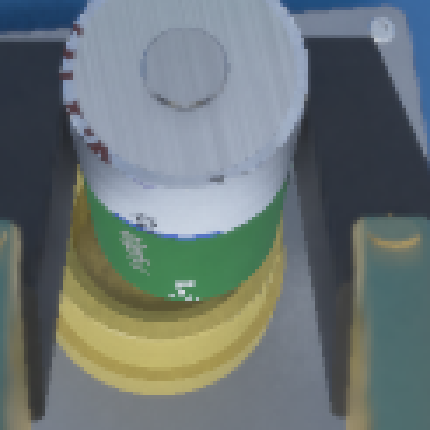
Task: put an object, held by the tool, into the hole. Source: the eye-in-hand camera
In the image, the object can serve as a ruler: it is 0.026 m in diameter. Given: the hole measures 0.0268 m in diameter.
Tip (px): (186, 210)
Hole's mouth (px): (161, 221)
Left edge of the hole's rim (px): (71, 214)
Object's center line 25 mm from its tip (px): (185, 150)
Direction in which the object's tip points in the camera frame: [0.00, 0.32, 0.95]
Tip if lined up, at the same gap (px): (162, 192)
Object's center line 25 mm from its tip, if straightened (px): (192, 147)
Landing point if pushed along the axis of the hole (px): (183, 238)
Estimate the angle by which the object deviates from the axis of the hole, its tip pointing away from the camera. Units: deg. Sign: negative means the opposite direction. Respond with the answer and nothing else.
1
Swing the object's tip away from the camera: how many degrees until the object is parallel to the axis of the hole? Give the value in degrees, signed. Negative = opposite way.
-1
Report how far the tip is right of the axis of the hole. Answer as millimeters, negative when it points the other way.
3.5
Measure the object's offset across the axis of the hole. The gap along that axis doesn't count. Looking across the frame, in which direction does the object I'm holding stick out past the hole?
To the right.
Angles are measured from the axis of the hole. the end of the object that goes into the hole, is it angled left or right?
right
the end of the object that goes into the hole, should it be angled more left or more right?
left
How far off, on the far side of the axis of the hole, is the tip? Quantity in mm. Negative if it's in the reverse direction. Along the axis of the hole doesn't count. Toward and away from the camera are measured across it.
-2.4
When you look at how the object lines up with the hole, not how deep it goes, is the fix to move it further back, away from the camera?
Yes
